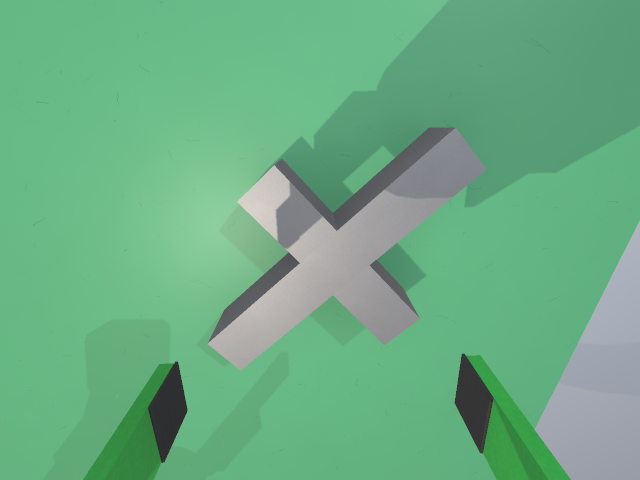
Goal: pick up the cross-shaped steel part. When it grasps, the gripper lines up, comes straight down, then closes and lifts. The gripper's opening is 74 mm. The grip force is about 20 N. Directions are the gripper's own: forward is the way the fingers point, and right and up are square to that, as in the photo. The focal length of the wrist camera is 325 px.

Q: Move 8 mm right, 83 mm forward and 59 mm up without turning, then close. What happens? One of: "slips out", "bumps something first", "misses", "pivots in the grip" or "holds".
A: bumps something first

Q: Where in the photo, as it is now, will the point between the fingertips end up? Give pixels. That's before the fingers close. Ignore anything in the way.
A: [333, 140]

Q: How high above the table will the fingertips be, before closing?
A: 22 mm

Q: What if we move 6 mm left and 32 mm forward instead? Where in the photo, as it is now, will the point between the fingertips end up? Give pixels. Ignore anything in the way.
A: [303, 317]

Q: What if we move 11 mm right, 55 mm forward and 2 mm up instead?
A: [345, 284]

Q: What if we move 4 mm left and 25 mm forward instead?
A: [309, 329]

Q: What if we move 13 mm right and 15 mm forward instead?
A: [360, 346]
